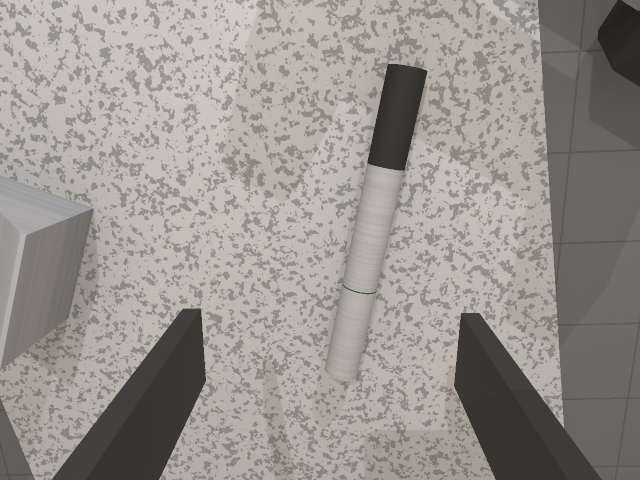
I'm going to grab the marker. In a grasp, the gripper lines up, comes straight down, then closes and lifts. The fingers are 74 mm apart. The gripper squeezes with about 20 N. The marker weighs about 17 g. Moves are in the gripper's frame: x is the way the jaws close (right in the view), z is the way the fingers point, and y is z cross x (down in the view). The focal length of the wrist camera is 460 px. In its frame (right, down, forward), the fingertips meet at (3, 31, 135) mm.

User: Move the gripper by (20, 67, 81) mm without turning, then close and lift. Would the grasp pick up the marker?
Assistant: No

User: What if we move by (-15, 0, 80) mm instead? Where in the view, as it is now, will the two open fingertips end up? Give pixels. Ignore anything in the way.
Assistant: (219, 259) and (378, 262)

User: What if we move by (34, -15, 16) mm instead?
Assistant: (321, 280) and (556, 283)

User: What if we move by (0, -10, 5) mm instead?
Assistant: (207, 304) and (454, 308)

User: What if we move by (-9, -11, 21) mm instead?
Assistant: (193, 283) and (416, 286)
